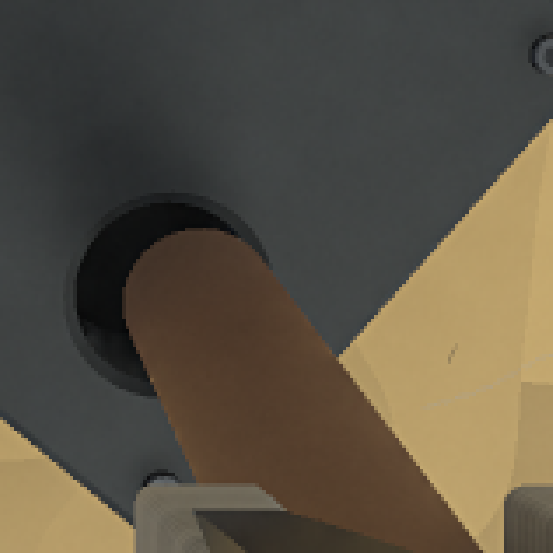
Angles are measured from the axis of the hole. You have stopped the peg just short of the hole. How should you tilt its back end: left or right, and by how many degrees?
Right, 2.9°

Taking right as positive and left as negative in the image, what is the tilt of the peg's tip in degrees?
2.9°

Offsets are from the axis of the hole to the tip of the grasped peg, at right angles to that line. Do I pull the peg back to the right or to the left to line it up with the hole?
left

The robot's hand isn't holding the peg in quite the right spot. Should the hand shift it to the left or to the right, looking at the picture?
It should shift it to the left.
